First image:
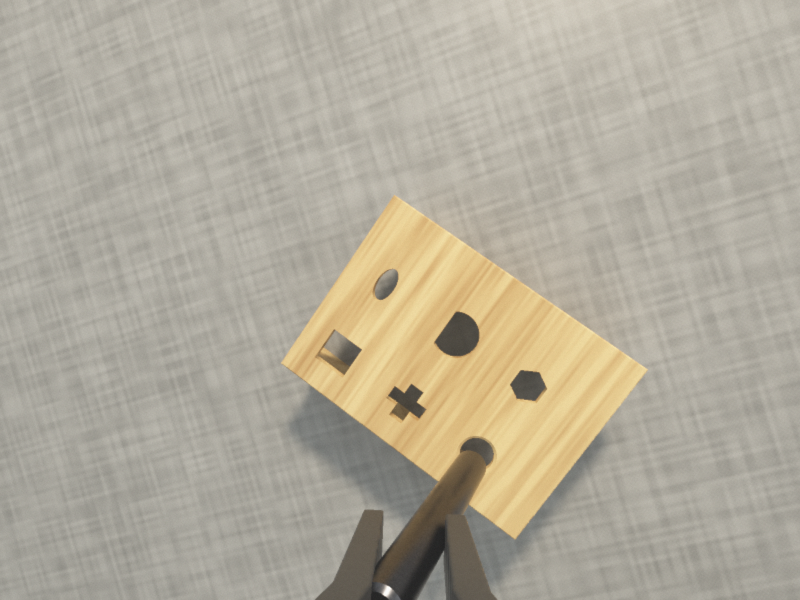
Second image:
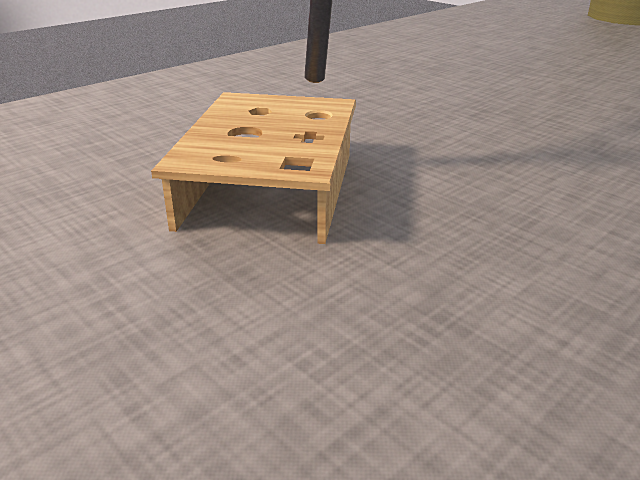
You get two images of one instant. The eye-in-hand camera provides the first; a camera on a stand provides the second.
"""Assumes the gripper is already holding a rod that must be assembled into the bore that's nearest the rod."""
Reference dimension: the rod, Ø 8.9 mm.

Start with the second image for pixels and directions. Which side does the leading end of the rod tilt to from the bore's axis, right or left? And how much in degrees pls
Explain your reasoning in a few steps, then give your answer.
Leading end at (314, 79)
30 mm back along its center line: (320, 9)
If it were straight, that would be at (314, 5)
The difference has a component of 6.0 px right
At about 2.49 px/mm, that's 6.0 / 2.49 = 2.4 mm
Its tail end leans asin(2.4 / 30) = 5° that way, so its leading end points left
So: Left, 5°
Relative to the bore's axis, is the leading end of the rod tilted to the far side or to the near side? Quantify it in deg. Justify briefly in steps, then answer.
If it were straight, the rod would be seen about 74° from end-on
It's seen about 64° from end-on
Its tail end leans 74 - 64 = 10° to the near side, so its leading end points to the far side
So: Far side, 10°
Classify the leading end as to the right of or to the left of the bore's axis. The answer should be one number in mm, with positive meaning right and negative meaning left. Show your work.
Leading end at (314, 79), bore at (318, 114)
Gap along the axis ≈ 16.8 mm
Pushed straight in, it lands at (314, 116)
Its miss has a component of 4.5 px left
Scale that way ≈ 2.24 px/mm
Offset = 4.5 / 2.24 = 2.0 mm
So: -2.0
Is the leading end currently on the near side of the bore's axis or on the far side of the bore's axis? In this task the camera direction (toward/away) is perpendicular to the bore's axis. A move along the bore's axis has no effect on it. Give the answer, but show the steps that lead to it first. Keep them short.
The second image: leading end at (314, 79), bore at (318, 114)
The first image: leading end at (471, 465), bore at (476, 455)
Let g be the gap along the axis, d the offset away from the second image's camera, and s the offset to the right in the second image
s ≈ -2.0 mm
In the second image it looks 15.0 mm out along the axis: 0.94 g + 0.34 d = 15.0
In the first image it looks -1.4 mm across the axis (right is positive): 0.91 d - 0.41 s = -1.4
Solving: g = 16.8 mm, d = -2.4 mm
So: Near side
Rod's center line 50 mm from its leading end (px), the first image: (415, 552)
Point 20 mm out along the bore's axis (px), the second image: (319, 70)
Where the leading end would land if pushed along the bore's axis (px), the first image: (472, 446)
